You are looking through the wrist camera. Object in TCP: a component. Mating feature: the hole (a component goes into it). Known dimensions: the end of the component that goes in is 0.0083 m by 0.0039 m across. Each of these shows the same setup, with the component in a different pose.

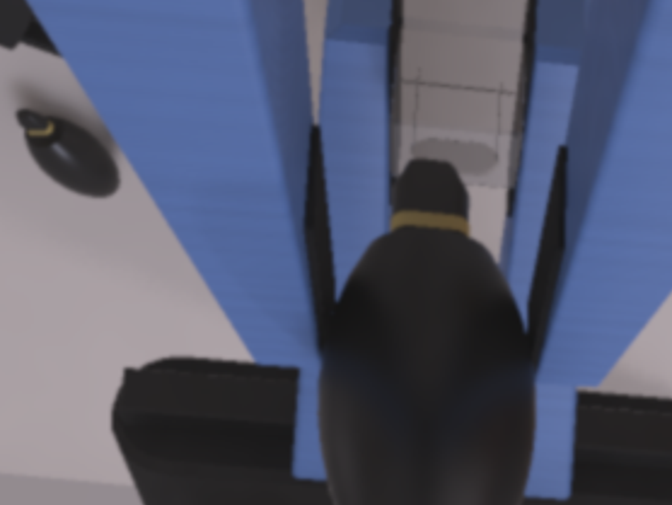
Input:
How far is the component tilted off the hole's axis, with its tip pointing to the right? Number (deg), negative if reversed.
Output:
-3.0
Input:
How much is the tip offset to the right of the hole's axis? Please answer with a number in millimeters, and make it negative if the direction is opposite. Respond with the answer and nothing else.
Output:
-2.5
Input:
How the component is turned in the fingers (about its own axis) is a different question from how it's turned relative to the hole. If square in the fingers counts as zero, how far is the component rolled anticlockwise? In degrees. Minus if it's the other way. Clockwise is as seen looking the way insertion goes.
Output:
-4.8
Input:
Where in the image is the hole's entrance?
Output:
(454, 157)
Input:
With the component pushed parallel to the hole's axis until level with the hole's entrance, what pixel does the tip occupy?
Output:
(433, 129)

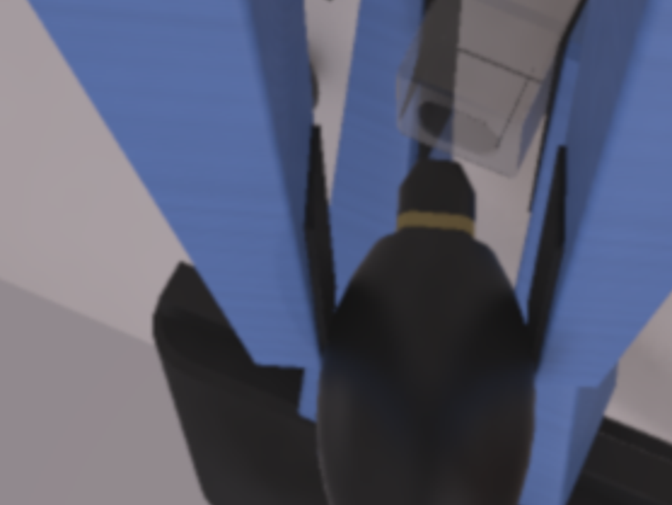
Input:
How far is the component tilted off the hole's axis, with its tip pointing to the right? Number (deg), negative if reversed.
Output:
-19.6
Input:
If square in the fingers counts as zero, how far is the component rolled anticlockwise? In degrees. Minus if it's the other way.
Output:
0.0
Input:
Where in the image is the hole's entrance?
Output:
(456, 129)
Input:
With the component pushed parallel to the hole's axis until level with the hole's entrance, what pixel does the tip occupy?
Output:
(457, 128)

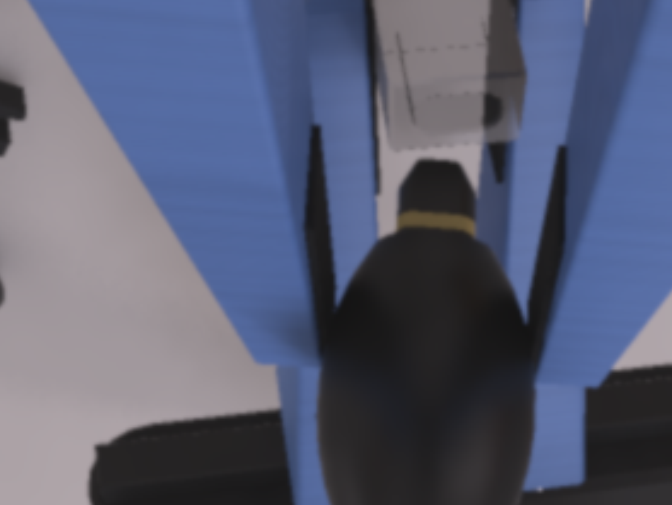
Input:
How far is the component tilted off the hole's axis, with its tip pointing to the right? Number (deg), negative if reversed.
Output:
12.2
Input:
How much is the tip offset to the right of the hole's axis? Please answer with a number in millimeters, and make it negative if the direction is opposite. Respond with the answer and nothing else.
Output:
-2.9
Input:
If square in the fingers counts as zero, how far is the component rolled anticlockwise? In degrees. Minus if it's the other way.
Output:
0.0
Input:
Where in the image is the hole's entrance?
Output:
(457, 114)
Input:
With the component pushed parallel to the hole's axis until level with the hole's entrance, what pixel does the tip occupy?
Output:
(434, 145)

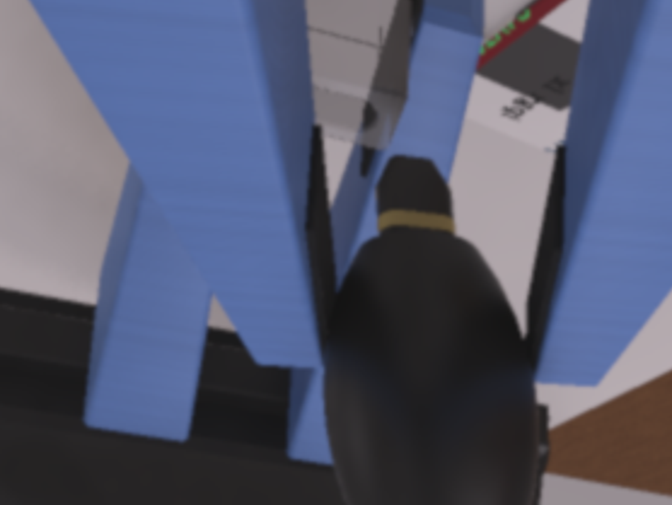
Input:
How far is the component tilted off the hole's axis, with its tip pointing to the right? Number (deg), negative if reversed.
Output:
-7.5
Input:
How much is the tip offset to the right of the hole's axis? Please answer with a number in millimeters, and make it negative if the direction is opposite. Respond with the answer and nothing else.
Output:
8.6
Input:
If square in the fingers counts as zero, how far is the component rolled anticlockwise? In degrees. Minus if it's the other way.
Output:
-15.5
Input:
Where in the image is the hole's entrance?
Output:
(332, 109)
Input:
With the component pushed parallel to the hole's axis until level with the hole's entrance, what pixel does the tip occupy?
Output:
(413, 123)

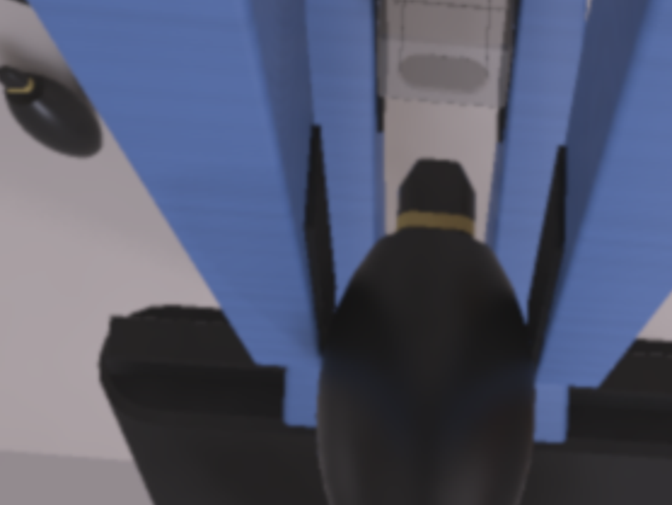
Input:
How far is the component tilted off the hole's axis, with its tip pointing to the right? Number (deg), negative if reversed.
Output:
0.0
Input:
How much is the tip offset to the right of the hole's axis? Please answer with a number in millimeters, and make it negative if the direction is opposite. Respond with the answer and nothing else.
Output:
0.0
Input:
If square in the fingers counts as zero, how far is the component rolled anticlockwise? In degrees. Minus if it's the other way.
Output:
0.0
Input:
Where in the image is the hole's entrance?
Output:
(443, 74)
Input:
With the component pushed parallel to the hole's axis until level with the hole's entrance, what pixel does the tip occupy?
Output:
(443, 74)

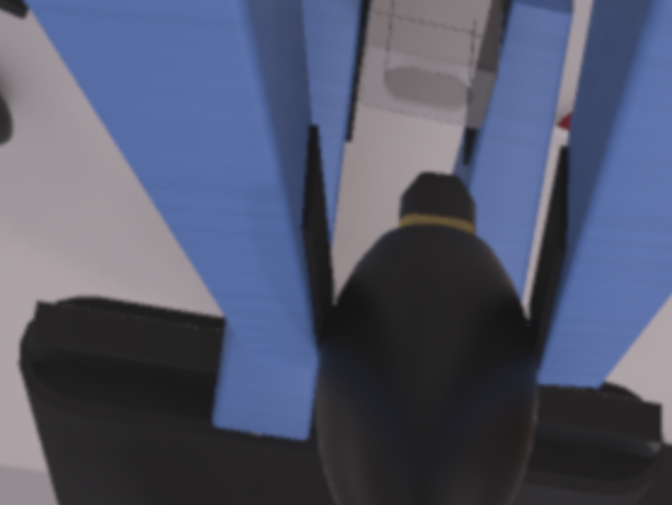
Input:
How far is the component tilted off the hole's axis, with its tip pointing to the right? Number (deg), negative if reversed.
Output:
-1.3
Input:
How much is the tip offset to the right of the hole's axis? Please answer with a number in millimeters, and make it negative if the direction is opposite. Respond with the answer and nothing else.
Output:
2.3
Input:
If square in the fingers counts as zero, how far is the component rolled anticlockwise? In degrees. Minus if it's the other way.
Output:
-2.6
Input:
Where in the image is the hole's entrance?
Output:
(426, 89)
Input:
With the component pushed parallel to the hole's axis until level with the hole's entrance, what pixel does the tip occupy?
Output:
(446, 100)
